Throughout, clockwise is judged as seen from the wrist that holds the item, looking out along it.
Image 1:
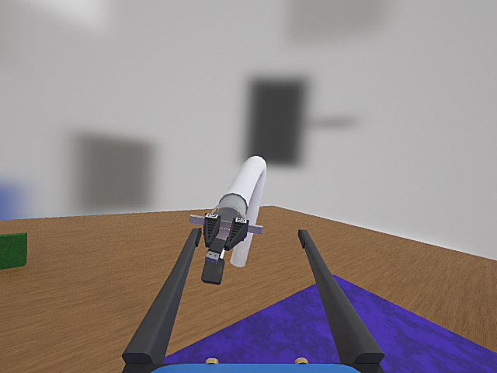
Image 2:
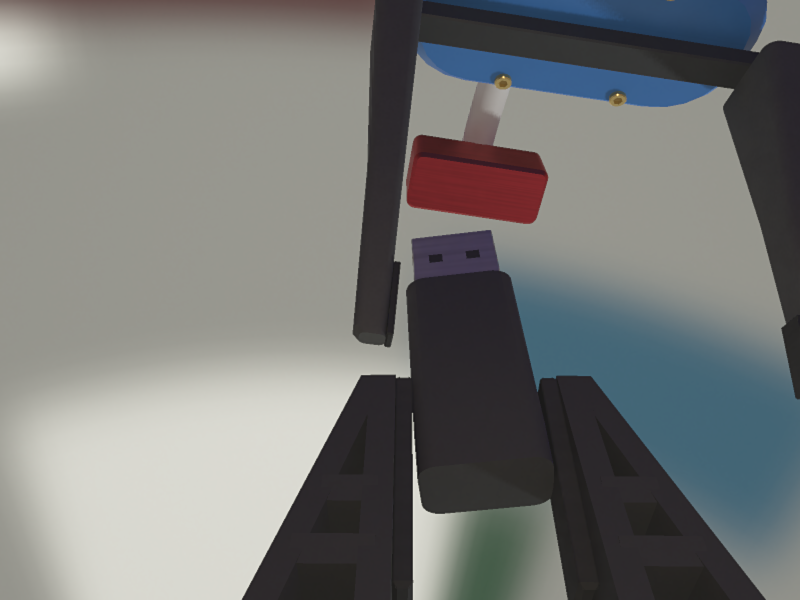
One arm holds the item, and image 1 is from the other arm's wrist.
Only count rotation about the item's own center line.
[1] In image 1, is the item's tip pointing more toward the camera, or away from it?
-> toward
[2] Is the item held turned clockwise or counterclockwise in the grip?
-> counterclockwise
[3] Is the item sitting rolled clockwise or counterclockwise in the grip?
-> counterclockwise
